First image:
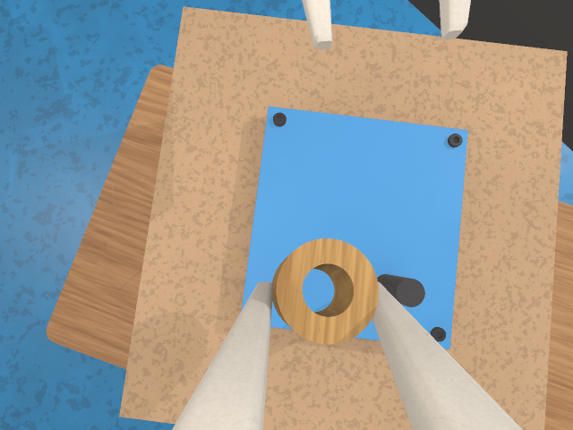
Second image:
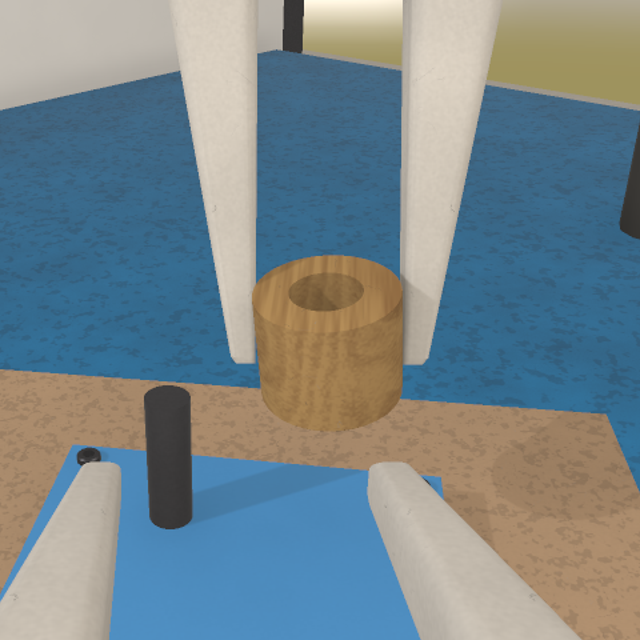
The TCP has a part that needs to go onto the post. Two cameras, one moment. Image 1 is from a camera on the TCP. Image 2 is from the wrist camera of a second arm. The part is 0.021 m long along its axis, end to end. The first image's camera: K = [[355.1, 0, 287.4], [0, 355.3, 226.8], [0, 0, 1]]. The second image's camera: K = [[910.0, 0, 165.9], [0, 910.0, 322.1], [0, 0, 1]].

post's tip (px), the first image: (410, 292)
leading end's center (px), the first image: (313, 290)
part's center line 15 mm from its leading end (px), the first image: (323, 290)
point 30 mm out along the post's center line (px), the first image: (454, 305)
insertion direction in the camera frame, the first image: [0.00, 0.08, 1.00]
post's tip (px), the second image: (167, 397)
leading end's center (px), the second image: (330, 387)
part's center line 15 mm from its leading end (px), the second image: (327, 321)
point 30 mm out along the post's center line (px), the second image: (162, 255)
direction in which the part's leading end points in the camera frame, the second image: [0.14, 0.84, 0.53]
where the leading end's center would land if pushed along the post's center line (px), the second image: (329, 402)
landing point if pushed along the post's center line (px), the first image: (312, 289)
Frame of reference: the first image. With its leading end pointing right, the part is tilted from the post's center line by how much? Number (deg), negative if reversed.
-6
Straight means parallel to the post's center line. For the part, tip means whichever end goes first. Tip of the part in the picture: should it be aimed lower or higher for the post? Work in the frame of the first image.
higher
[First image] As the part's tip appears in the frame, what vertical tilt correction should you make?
Tip tilted up
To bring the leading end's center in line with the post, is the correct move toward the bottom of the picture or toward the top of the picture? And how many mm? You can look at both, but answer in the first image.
down, 1 mm
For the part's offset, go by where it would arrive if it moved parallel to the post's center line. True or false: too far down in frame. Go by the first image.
False
